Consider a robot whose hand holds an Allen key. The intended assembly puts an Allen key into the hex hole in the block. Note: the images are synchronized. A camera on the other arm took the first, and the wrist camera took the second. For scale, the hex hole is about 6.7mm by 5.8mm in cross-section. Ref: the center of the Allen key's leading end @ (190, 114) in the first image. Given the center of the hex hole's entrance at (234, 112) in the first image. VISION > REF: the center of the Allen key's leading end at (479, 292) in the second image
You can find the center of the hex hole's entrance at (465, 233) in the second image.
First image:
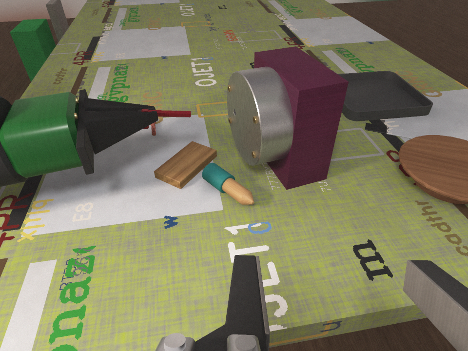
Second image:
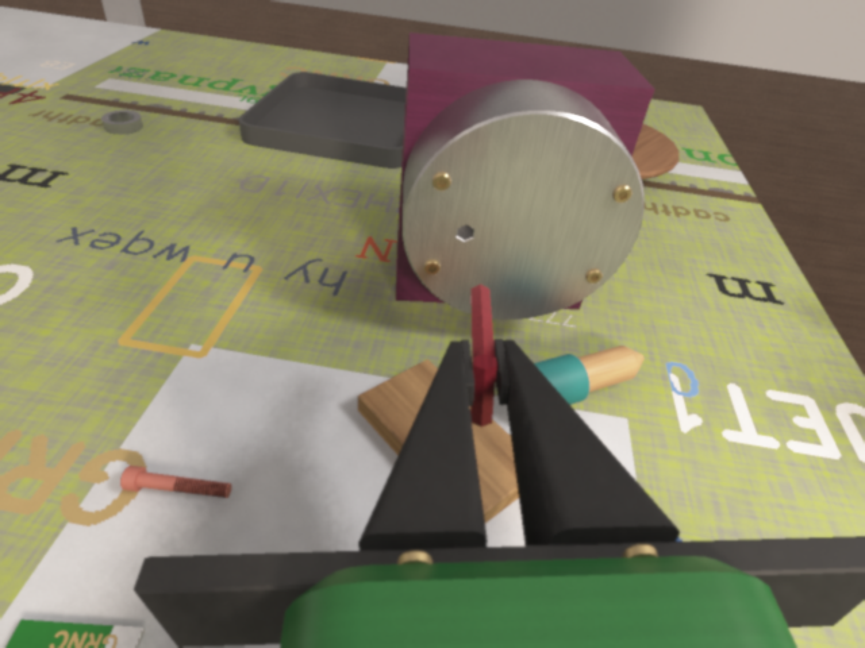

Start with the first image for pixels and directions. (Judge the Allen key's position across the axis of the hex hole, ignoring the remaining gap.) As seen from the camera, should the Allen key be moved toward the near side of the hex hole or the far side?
far

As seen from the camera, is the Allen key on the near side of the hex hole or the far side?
near

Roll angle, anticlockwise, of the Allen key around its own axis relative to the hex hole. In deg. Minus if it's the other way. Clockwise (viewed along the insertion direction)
5
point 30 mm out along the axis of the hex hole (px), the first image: (205, 117)
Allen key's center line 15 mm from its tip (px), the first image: (174, 113)
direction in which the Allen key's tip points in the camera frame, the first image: [0.95, -0.03, 0.30]
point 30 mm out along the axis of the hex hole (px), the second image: (472, 282)
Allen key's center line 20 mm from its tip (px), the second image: (481, 327)
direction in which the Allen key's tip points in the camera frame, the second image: [0.05, -0.51, 0.86]
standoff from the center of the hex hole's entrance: 44 mm
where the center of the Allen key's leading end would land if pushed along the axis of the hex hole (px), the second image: (468, 217)
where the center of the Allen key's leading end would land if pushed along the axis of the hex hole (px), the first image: (234, 106)
